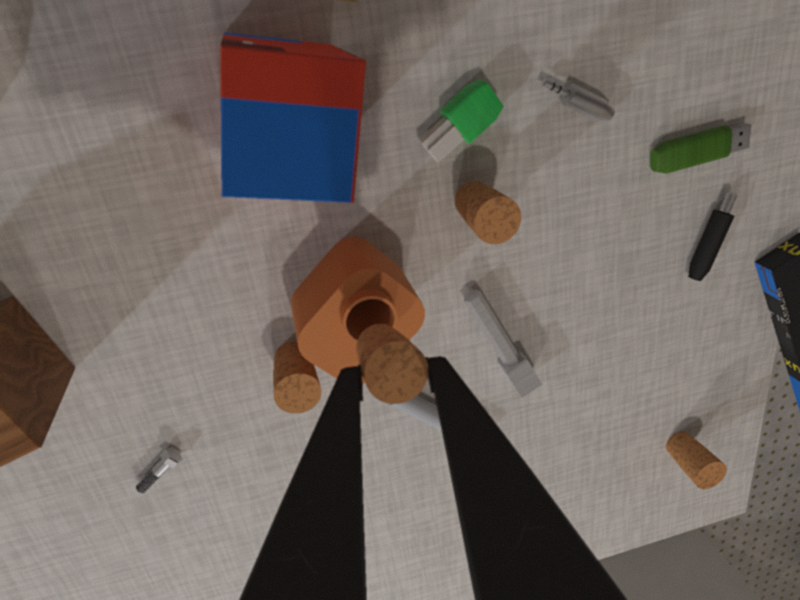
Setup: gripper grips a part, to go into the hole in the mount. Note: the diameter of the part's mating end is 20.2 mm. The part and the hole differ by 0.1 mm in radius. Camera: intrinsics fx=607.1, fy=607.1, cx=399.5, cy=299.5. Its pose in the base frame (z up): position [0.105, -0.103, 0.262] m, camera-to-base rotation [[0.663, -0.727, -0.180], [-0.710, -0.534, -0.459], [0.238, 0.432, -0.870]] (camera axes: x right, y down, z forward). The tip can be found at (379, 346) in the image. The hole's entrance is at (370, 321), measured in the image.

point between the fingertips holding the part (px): (393, 366)

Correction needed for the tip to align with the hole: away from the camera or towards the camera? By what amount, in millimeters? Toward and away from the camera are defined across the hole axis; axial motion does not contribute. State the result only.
away, 2.1 mm

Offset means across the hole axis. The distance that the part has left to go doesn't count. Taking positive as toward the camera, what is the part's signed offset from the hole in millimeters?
+2.1 mm
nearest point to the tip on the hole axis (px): (382, 350)
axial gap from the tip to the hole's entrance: 24.0 mm

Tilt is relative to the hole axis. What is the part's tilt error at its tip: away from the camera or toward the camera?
The tip is off by 14.2° away from the camera.

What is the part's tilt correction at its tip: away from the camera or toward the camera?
The tip needs 14.2° toward the camera.

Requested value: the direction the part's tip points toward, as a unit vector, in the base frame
[-0.17, -0.19, -0.97]
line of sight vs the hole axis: 30.1 deg

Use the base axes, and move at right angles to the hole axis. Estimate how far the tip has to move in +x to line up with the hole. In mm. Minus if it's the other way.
-0.5

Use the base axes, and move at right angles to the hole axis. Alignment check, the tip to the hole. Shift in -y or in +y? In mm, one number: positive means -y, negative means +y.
2.1
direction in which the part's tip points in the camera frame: [-0.21, -0.20, 0.96]
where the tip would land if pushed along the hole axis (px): (367, 317)
